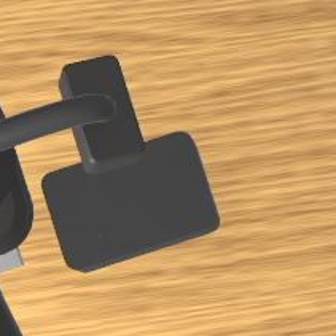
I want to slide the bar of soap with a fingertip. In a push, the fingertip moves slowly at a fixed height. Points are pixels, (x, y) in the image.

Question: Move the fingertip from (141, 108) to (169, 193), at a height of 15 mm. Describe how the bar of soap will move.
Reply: It slides, and turns clockwise by about 35° (seen from above).

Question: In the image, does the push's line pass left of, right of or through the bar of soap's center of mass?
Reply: Right of it
